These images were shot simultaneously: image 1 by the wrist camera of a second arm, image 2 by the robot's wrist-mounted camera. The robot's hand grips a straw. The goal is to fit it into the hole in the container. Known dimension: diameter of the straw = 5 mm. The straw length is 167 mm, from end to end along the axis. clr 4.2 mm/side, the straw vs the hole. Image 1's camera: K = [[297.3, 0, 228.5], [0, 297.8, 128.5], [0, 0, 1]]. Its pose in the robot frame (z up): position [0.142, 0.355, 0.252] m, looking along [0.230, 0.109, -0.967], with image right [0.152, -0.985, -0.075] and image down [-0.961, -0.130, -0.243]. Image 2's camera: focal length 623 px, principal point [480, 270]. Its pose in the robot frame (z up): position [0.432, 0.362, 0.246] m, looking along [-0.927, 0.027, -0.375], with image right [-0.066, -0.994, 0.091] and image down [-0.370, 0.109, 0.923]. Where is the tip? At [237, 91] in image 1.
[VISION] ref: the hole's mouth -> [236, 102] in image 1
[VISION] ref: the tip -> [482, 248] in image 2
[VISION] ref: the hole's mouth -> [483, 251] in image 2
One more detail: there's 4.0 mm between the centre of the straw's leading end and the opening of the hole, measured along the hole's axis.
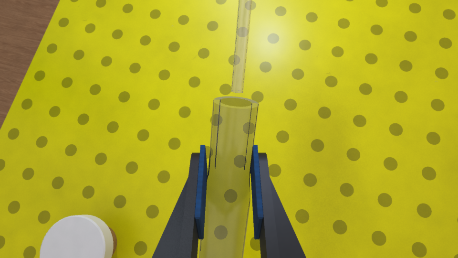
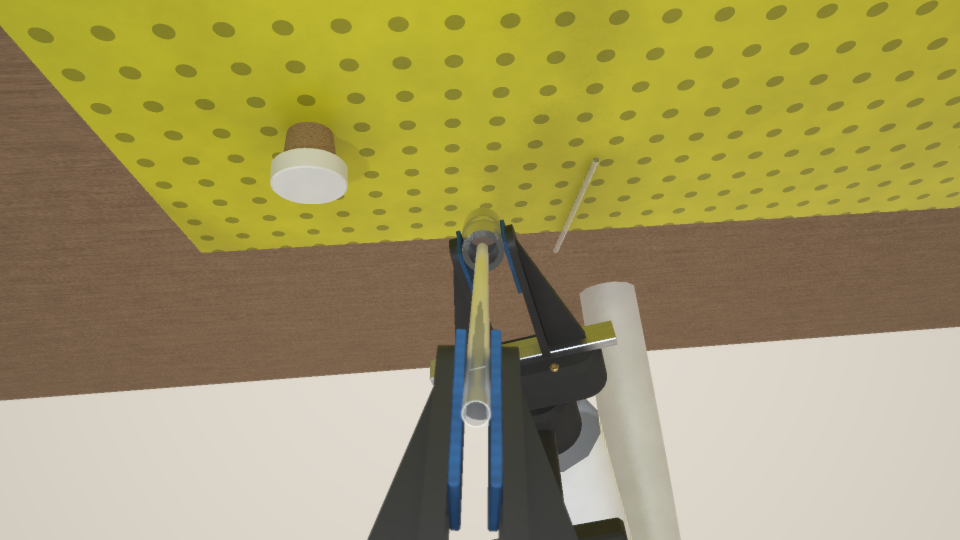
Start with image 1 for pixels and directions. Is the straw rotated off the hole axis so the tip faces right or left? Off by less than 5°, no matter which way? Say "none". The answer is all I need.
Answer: none

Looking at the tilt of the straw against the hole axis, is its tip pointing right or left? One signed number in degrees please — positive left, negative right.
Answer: 0

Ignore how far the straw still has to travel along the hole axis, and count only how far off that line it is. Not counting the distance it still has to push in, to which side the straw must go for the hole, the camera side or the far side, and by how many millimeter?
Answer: To the camera side, 1.8 mm.

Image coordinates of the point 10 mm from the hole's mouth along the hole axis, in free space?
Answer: [238, 77]

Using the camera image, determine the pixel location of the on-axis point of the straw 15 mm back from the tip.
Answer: [240, 54]

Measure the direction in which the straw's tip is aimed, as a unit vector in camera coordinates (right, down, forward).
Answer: [-0.08, 0.94, 0.34]

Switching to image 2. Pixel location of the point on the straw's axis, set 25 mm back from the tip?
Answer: [481, 259]

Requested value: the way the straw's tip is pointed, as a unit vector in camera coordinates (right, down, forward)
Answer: [0.01, -0.20, 0.98]

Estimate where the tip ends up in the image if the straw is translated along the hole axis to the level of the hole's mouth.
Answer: [482, 247]

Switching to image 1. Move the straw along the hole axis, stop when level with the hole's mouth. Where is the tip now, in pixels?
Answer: [236, 100]
